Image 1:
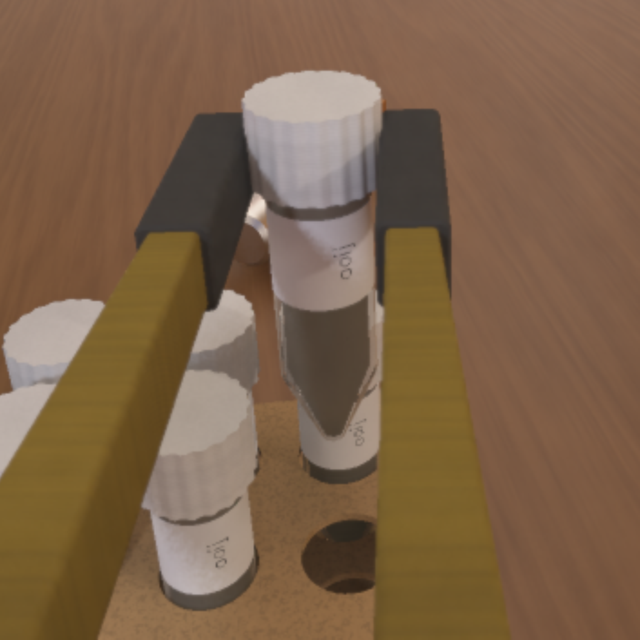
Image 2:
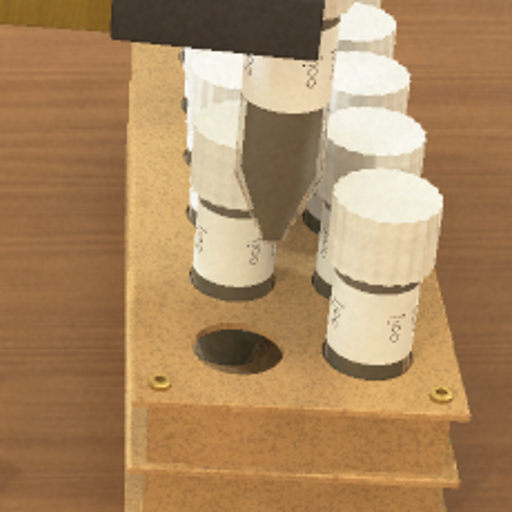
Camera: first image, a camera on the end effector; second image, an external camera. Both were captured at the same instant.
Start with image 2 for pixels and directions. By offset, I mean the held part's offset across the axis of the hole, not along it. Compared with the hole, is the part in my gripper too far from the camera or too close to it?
It's too far from the camera.
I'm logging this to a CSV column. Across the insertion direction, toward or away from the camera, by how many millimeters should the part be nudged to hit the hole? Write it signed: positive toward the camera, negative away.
2
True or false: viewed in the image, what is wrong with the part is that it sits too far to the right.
True
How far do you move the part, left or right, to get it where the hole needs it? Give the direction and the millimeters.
5 mm left
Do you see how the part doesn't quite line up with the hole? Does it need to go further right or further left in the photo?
It needs to go further left.
